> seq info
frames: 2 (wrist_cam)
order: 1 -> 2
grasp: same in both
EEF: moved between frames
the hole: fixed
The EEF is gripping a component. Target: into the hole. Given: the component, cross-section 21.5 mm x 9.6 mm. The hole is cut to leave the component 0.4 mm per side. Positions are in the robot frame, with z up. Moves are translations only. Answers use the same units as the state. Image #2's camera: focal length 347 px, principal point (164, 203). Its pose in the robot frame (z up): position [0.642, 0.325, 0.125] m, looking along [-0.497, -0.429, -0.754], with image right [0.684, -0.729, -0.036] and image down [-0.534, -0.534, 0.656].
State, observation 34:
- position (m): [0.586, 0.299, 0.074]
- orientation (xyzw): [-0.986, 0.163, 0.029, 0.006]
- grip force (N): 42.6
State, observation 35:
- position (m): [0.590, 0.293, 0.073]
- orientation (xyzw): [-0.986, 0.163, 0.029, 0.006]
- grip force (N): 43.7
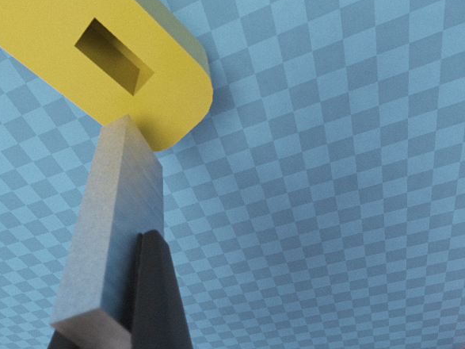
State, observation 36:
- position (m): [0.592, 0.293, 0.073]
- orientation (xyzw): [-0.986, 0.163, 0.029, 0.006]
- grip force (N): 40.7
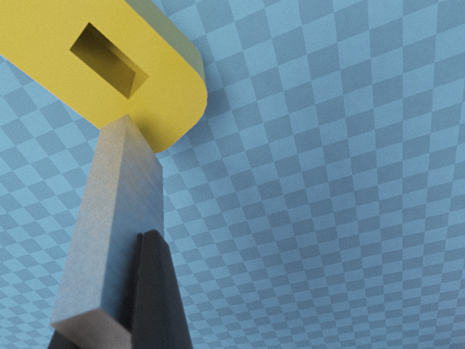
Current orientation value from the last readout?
[-0.986, 0.163, 0.029, 0.006]
